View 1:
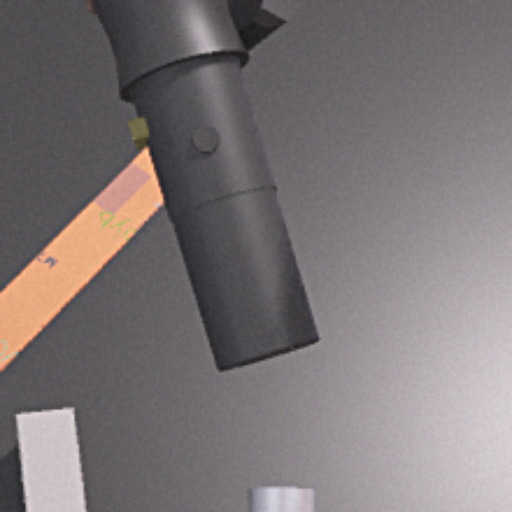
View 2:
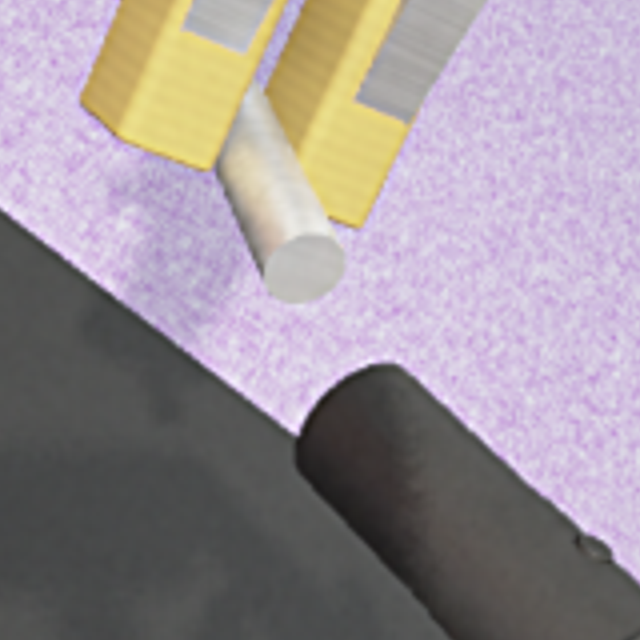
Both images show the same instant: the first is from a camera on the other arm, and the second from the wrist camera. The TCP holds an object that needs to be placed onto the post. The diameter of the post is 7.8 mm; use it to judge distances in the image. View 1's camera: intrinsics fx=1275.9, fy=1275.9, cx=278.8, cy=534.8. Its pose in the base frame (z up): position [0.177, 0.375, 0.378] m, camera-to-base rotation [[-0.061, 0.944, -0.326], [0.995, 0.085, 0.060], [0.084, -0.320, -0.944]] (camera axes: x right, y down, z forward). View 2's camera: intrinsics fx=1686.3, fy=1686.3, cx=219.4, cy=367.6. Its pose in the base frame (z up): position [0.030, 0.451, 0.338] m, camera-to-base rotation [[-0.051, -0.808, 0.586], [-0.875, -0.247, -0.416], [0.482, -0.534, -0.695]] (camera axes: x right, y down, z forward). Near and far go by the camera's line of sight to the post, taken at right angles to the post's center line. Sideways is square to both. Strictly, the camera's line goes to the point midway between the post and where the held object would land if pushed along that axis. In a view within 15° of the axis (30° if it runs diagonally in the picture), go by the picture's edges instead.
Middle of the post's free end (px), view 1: (282, 489)
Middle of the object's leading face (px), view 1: (269, 356)
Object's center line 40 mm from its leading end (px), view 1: (167, 20)
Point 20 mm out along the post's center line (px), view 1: (285, 316)
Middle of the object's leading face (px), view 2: (352, 421)
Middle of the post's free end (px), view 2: (305, 269)
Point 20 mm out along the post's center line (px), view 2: (374, 415)
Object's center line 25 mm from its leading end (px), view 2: (551, 619)
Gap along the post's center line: 15.9 mm
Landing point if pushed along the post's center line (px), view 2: (299, 306)
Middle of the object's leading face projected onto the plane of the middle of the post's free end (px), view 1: (266, 491)
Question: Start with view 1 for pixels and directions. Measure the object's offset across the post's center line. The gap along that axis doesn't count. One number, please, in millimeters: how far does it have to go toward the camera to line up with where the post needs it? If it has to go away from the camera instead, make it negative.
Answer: +3.8 mm
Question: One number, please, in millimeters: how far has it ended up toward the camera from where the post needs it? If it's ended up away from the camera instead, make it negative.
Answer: -3.8 mm
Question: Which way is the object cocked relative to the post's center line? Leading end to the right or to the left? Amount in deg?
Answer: Right, 18.2°
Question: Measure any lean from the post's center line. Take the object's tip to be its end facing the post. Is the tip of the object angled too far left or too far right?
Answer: Too far right
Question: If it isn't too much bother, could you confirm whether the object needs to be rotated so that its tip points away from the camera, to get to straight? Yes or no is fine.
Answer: No
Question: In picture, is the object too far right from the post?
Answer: No
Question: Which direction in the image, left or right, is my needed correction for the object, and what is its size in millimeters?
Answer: Right, 1.8 mm
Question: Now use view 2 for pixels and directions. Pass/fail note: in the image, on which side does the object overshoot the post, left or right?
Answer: Left
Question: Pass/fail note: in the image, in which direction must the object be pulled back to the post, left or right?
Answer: Right
